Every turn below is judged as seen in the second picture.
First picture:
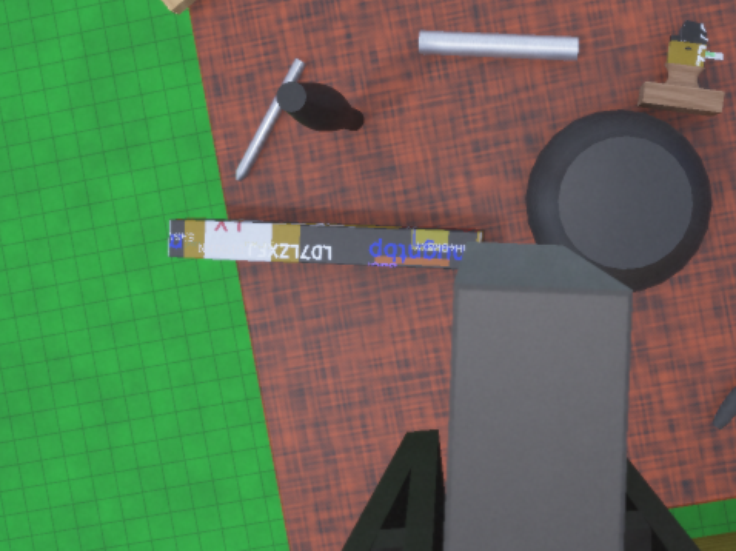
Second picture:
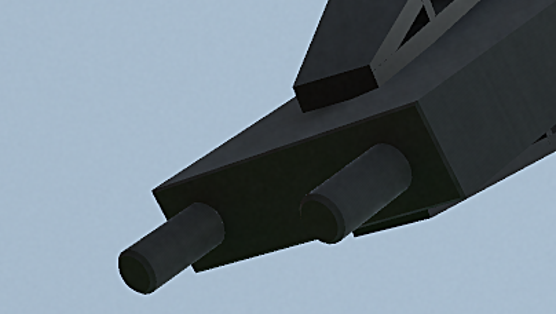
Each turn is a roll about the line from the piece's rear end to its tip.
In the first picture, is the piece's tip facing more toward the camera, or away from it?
Away
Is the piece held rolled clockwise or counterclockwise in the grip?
Counterclockwise
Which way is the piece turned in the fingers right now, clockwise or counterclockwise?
Counterclockwise
